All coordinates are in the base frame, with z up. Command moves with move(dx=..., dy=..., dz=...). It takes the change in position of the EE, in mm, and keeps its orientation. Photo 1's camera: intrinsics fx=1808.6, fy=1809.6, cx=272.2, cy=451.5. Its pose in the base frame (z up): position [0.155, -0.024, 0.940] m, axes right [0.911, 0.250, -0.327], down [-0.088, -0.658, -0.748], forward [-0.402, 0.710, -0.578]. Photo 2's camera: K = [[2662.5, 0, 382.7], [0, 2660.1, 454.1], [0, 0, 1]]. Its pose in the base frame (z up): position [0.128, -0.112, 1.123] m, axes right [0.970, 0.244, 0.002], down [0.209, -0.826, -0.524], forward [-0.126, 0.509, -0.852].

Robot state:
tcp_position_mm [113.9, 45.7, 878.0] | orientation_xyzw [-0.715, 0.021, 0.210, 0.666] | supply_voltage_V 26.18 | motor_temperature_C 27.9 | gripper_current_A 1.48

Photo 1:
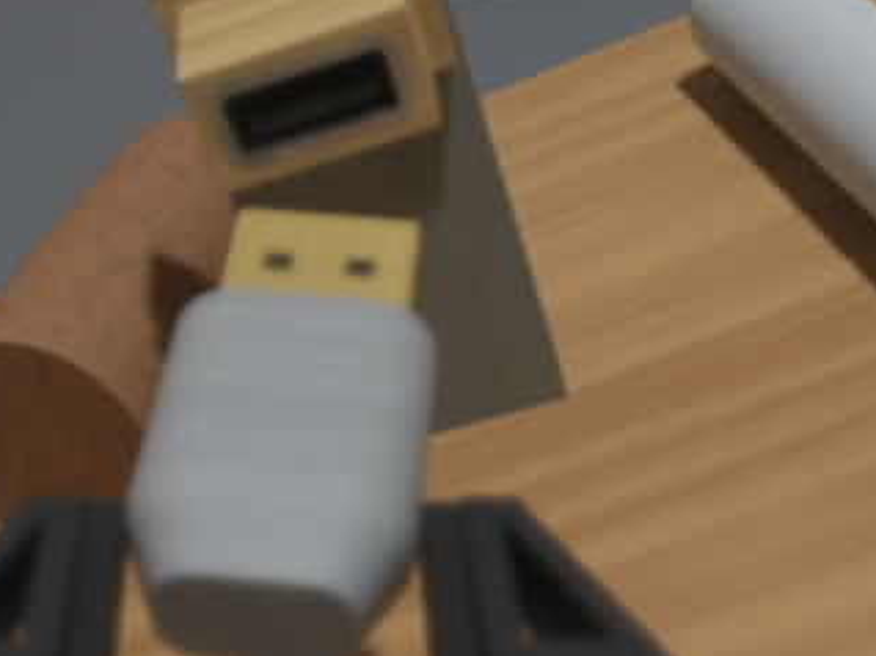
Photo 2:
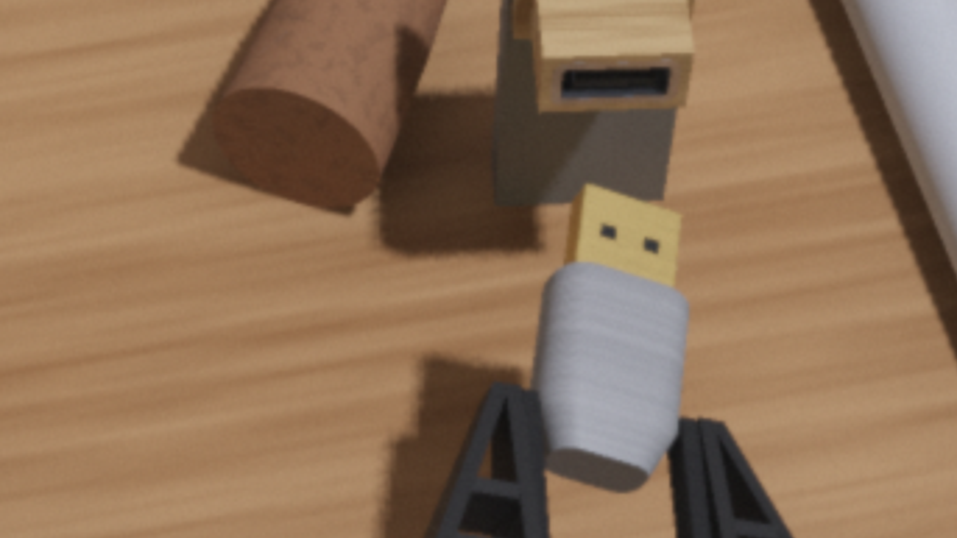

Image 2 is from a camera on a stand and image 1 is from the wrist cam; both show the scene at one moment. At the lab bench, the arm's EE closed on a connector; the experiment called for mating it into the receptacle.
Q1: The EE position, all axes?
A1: [113.9, 45.7, 878.0]
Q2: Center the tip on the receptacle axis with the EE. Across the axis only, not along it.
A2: move(dx=0.0, dy=0.0, dz=2.0)
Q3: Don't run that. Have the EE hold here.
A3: move(dx=0.0, dy=0.0, dz=0.0)
